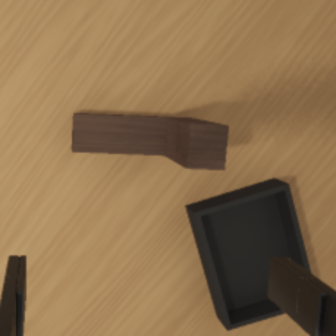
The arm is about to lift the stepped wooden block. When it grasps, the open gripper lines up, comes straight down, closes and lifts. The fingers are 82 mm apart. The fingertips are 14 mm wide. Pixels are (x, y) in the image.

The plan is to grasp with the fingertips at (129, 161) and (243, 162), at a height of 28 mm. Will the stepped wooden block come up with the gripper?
Yes.
